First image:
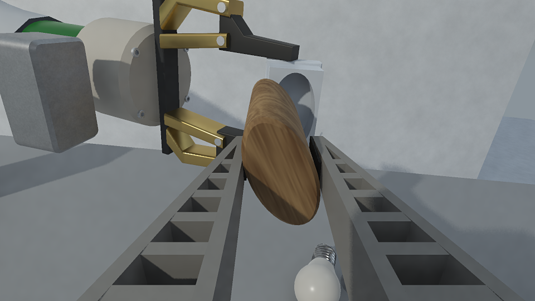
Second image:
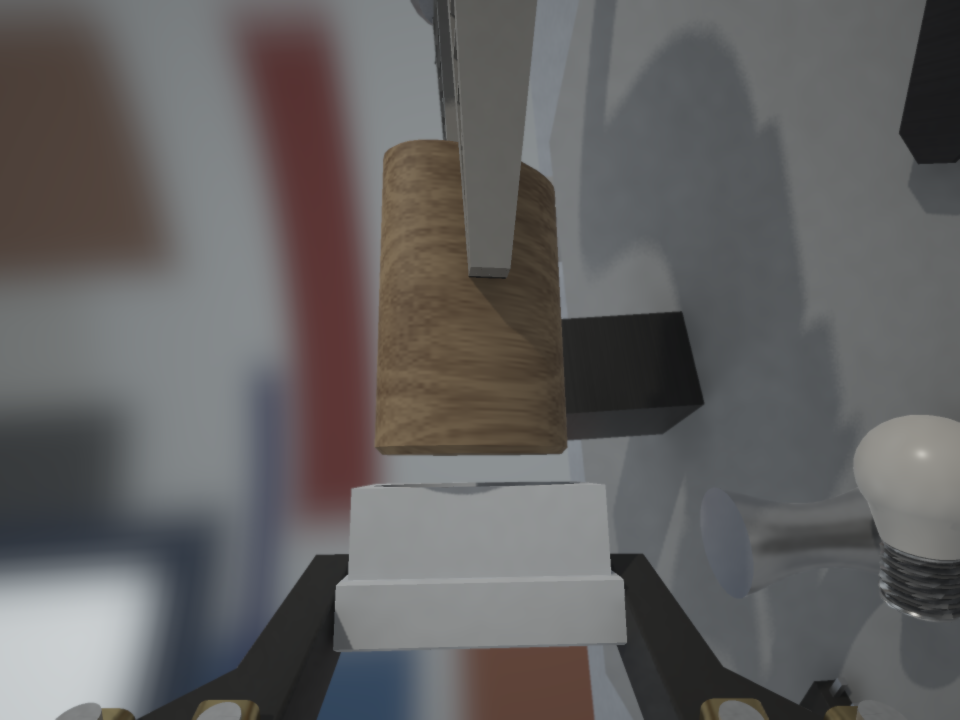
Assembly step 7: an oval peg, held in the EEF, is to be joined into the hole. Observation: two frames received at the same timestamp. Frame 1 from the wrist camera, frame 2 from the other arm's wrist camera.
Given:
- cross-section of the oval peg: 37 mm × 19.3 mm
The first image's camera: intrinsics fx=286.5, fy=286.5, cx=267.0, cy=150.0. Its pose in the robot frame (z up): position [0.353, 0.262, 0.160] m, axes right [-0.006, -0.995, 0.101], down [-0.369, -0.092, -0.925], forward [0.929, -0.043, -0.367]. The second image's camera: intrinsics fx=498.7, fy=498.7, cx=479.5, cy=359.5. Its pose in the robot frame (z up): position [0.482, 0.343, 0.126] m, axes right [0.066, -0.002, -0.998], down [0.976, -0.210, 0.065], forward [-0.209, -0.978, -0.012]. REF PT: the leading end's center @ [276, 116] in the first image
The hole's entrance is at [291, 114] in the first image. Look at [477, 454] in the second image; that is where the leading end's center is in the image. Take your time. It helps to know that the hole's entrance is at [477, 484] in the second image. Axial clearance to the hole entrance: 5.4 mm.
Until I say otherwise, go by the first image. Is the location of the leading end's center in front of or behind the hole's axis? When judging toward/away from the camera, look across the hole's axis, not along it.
in front

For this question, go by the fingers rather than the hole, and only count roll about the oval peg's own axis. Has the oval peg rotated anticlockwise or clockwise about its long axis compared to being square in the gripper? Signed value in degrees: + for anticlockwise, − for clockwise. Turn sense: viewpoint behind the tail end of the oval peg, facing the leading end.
+22

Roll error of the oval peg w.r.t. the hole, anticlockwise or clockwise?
anticlockwise

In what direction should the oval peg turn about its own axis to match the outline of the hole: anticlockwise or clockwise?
clockwise

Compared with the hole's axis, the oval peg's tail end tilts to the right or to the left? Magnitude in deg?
0 deg

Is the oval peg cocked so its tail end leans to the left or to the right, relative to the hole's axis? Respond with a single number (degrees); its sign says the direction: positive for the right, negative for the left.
0
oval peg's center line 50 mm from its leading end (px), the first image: [281, 169]
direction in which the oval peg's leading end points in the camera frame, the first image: [0.00, -0.42, 0.91]
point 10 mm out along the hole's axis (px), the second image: [477, 431]
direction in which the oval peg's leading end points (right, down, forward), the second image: [0.01, 0.98, -0.21]
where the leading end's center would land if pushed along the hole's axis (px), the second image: [478, 485]
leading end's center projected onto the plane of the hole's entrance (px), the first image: [276, 113]

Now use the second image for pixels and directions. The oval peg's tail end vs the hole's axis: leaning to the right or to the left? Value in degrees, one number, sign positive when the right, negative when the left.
0

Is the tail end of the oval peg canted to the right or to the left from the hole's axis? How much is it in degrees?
0 deg
